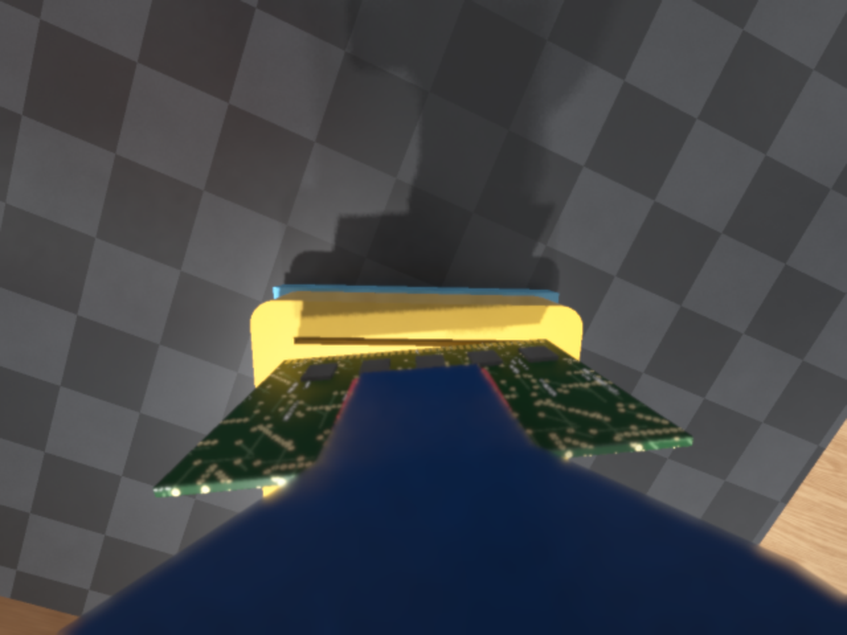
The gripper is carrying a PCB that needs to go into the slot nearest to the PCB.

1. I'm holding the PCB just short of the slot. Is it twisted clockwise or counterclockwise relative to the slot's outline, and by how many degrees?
Counterclockwise, 5 degrees.
